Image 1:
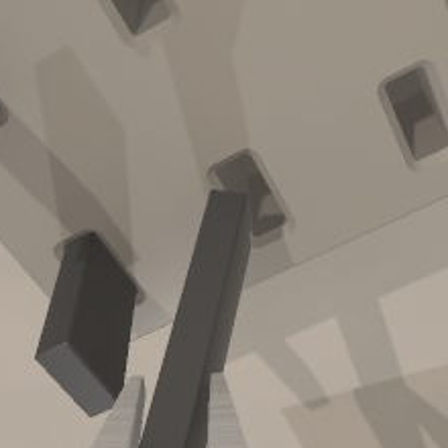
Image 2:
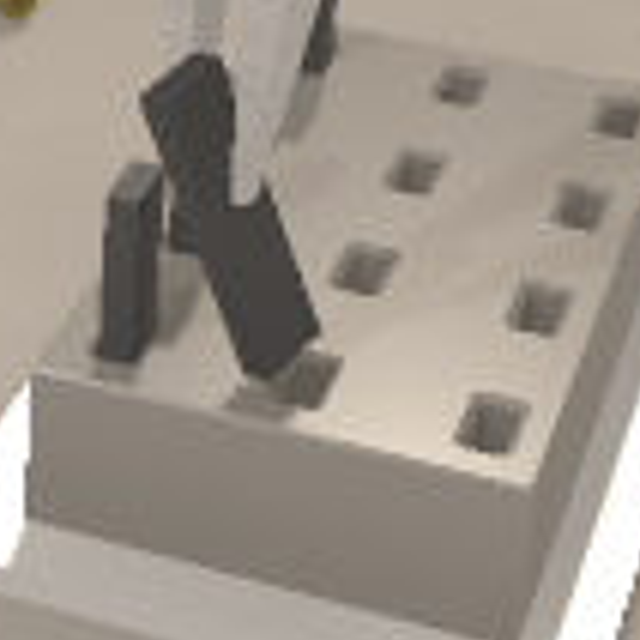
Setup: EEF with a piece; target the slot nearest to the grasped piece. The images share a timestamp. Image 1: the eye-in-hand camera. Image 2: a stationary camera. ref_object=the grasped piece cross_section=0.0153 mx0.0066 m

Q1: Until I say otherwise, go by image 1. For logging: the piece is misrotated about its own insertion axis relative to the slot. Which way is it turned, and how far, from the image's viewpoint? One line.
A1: clockwise 27 degrees
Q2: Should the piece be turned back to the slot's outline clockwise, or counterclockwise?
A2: counterclockwise
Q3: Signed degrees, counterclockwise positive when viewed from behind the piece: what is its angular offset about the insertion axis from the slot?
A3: -27
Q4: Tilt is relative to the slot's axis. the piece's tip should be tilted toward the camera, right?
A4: no
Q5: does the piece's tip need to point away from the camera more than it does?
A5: yes
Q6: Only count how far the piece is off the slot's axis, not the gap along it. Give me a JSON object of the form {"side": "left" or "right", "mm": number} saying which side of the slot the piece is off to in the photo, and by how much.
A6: {"side": "left", "mm": 4.0}
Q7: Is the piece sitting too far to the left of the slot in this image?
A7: Yes
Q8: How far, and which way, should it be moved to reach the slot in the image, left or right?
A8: 4.0 mm right
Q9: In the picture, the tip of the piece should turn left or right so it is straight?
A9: left
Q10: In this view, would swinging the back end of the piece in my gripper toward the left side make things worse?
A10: Yes
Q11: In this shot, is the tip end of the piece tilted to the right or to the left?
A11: It's tilted to the right.
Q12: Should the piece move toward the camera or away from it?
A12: toward
